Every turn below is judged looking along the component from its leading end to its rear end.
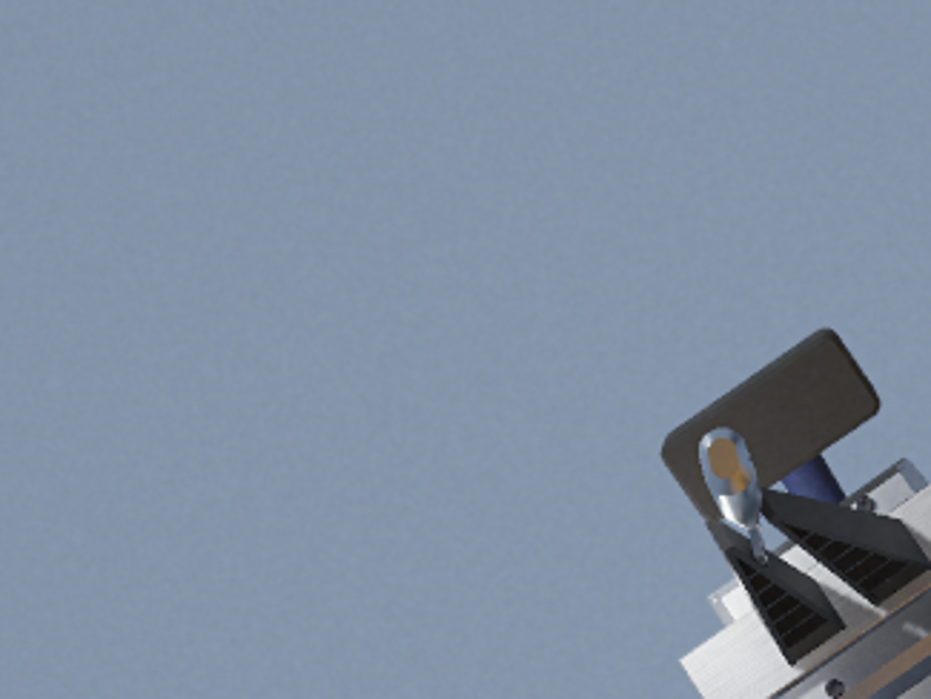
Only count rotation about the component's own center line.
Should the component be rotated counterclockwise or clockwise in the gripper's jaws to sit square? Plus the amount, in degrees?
counterclockwise, 21°
